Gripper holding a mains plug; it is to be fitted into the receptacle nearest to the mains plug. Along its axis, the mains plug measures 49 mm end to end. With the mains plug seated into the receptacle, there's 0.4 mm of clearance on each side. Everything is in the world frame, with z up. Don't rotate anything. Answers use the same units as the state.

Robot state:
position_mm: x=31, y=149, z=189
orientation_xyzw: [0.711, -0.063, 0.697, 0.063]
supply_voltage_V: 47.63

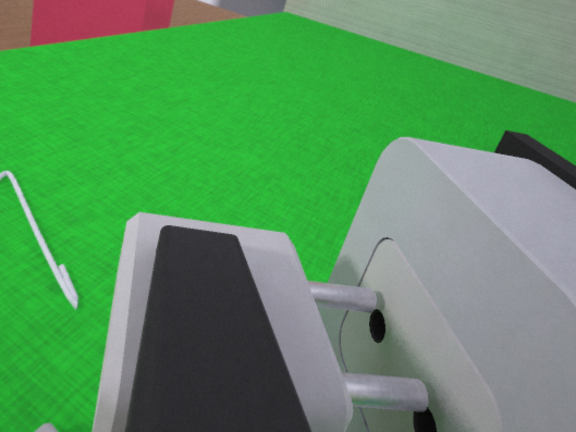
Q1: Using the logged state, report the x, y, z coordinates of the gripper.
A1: x=31, y=149, z=189
